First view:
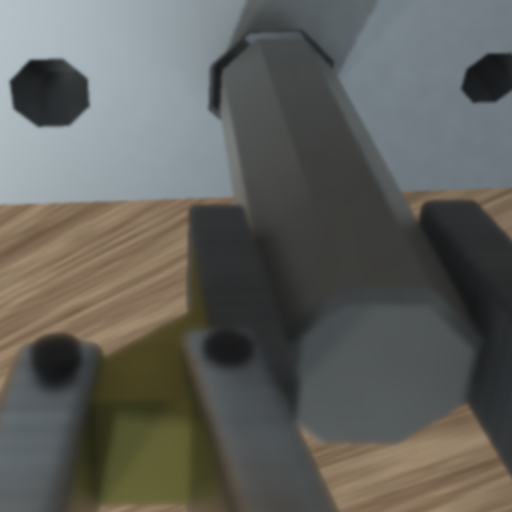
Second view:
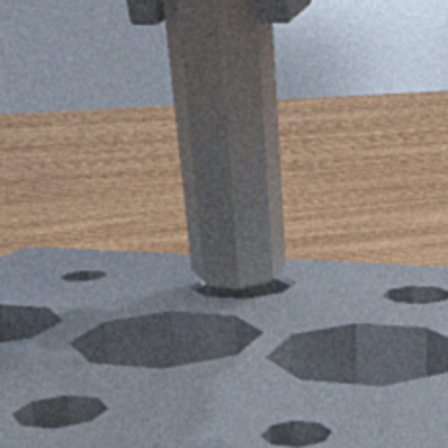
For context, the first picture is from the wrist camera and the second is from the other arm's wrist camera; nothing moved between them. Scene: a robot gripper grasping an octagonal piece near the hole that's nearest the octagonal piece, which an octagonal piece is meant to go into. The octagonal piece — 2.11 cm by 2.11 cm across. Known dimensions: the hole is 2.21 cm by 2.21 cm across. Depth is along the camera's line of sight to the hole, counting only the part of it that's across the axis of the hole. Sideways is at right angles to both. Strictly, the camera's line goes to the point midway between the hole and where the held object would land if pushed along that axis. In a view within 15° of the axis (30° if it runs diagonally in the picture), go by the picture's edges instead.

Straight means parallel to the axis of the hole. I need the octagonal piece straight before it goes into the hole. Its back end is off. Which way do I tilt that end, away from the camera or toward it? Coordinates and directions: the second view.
Away from the camera.

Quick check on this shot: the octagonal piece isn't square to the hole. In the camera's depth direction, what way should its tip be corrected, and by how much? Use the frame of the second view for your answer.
Toward the camera, 9.9°

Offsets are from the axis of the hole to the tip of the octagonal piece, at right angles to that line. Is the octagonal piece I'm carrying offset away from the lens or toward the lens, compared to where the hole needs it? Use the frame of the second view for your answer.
It's offset toward the lens.
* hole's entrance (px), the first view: [269, 86]
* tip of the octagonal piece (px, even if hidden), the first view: [275, 90]
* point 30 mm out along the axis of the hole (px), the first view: [297, 175]
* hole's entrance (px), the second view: [243, 284]
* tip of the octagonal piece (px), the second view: [239, 271]
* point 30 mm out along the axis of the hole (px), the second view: [235, 158]
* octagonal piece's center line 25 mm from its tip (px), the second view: [231, 170]
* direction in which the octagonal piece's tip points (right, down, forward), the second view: [0.02, 0.83, 0.56]
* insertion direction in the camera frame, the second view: [0.02, 0.91, 0.41]
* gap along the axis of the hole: 0.0035 m
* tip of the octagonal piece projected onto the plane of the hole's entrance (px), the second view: [240, 286]
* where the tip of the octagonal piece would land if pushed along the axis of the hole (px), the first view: [272, 81]

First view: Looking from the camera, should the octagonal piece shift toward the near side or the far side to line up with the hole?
Far side

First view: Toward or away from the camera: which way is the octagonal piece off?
Toward the camera
